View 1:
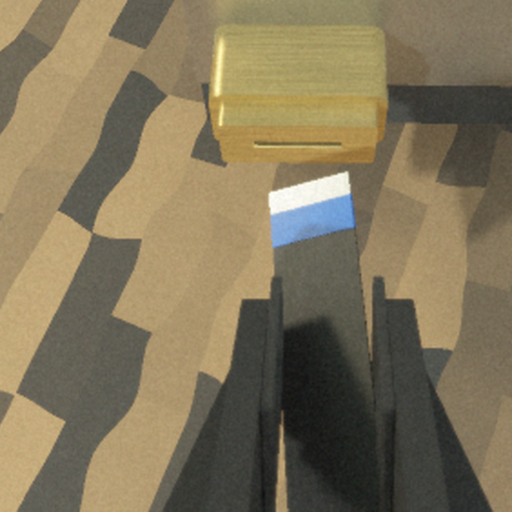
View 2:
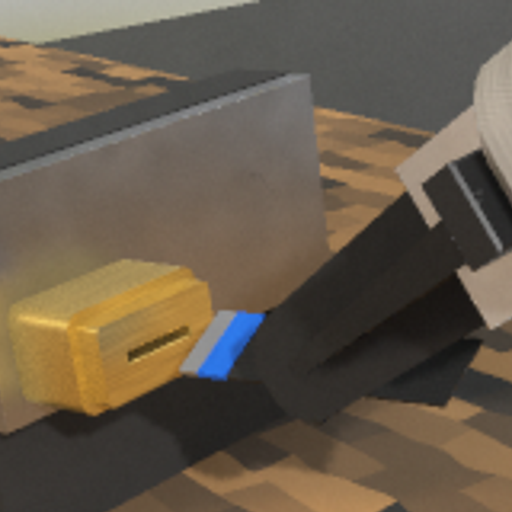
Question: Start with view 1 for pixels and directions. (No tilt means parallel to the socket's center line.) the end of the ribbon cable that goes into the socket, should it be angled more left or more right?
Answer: right
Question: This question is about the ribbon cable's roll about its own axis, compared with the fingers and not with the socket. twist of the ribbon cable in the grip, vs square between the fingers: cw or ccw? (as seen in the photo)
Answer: ccw
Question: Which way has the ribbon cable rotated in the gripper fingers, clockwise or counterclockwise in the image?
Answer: Counterclockwise
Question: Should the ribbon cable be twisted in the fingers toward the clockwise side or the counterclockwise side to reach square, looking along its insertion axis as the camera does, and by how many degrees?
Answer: the clockwise side, 23 degrees
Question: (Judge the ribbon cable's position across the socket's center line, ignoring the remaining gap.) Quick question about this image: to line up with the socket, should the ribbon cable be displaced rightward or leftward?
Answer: It should be displaced leftward.
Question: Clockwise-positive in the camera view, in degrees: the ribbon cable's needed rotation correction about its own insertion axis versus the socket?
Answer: 24°
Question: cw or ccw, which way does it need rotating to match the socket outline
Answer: cw
